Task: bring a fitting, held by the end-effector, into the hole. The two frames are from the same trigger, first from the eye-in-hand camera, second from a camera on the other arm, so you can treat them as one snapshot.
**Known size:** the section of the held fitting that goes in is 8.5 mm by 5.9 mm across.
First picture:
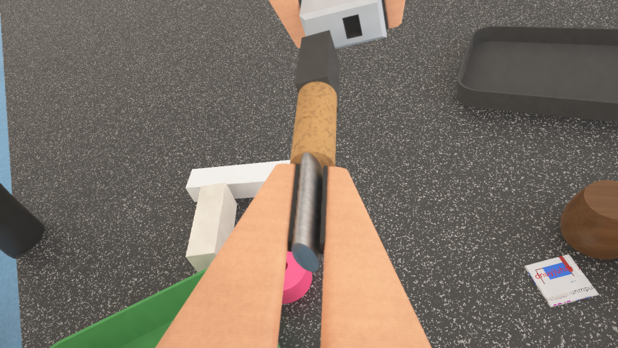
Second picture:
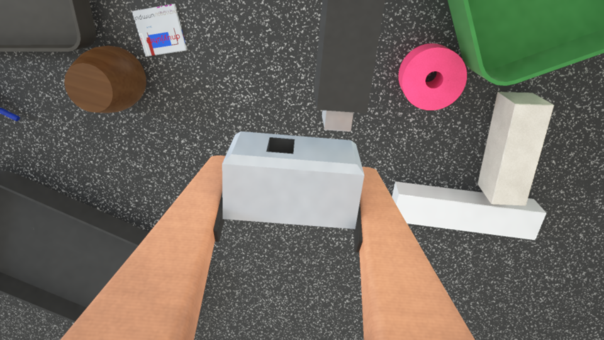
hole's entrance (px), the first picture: (352, 26)
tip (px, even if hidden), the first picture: (321, 43)
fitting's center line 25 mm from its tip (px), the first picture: (318, 80)
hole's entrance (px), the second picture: (281, 145)
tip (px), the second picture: (335, 124)
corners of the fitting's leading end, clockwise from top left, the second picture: (322, 117), (345, 119), (349, 131), (324, 129)
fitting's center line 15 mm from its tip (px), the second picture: (343, 58)
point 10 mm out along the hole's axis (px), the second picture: (283, 104)
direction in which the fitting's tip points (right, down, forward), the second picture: [-0.08, 0.89, 0.45]
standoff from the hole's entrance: 6.0 mm
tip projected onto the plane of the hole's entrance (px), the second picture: (332, 148)
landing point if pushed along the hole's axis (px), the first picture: (322, 36)
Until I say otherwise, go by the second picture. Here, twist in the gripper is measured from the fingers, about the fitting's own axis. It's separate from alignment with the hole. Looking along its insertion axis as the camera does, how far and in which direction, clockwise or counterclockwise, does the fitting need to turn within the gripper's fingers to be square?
It needs to turn 20° clockwise in the fingers.
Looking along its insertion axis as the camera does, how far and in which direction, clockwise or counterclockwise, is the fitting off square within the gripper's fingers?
It's 20° counterclockwise off square in the fingers.
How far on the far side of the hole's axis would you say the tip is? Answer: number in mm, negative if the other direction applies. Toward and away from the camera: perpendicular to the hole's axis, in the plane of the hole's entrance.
1.1
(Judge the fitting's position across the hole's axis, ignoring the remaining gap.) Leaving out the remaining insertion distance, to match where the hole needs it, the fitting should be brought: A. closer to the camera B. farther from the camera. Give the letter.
A
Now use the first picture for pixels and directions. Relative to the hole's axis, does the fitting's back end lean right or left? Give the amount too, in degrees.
0°
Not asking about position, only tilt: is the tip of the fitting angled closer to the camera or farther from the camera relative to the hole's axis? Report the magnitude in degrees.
0°
